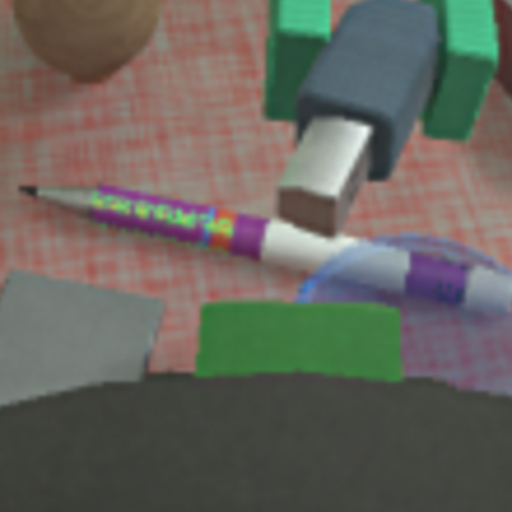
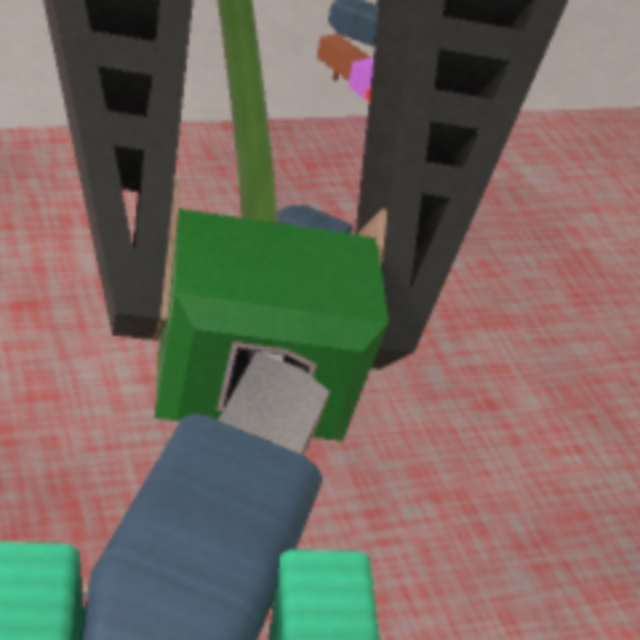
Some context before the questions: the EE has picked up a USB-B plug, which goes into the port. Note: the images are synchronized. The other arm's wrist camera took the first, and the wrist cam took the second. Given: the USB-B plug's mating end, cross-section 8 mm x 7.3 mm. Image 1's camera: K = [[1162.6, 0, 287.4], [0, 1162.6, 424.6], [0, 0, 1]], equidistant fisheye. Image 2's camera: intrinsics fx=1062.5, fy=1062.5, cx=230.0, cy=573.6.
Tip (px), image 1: (305, 211)
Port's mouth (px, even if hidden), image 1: (300, 330)
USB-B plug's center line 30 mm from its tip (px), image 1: (390, 47)
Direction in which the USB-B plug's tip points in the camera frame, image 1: [-0.37, 0.82, -0.44]
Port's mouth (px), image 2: (267, 382)
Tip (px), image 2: (285, 397)
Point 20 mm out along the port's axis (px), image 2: (272, 533)
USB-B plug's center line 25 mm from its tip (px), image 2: (185, 594)
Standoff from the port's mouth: 11 mm
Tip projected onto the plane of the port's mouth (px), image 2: (281, 319)
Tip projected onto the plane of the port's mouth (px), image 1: (304, 287)

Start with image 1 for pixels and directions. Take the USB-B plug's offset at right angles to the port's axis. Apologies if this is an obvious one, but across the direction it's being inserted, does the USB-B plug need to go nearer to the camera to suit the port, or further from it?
further

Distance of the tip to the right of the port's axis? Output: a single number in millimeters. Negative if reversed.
0

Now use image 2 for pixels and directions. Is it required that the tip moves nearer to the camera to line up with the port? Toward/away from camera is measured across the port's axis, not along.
No

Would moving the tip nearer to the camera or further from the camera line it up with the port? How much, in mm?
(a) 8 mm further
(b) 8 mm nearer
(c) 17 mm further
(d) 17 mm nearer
a
